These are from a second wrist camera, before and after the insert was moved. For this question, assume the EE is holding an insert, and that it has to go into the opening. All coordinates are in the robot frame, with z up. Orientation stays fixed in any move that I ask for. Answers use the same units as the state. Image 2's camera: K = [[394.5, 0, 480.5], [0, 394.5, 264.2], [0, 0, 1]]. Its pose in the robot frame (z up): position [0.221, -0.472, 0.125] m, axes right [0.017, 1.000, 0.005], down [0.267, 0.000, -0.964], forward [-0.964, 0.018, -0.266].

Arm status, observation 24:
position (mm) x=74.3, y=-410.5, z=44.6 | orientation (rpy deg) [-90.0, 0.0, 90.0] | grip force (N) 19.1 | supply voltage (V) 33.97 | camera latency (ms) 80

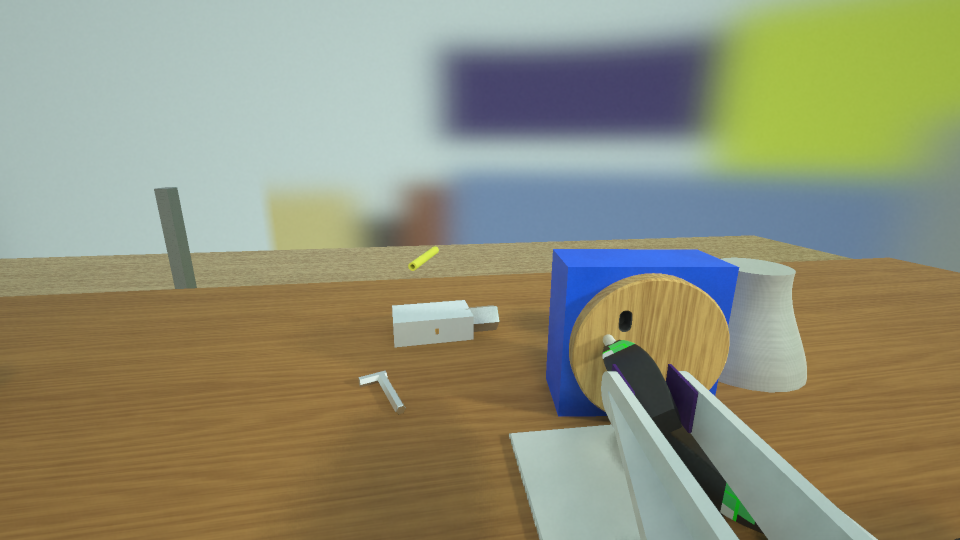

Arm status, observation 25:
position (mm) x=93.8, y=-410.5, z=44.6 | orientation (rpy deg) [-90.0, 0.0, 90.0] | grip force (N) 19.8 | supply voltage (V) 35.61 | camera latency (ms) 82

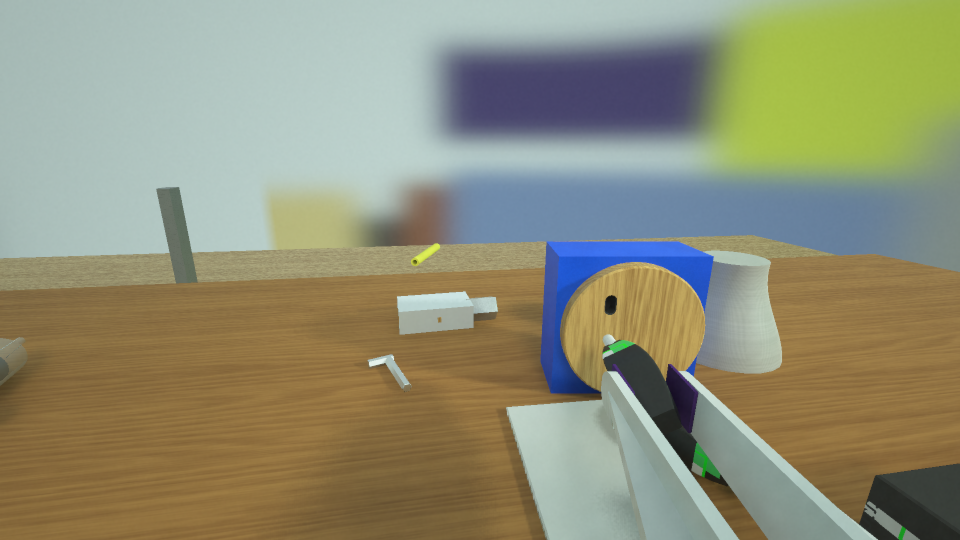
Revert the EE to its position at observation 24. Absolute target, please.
x=74.3, y=-410.5, z=44.6
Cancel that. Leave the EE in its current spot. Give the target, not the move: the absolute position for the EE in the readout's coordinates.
x=93.8, y=-410.5, z=44.6
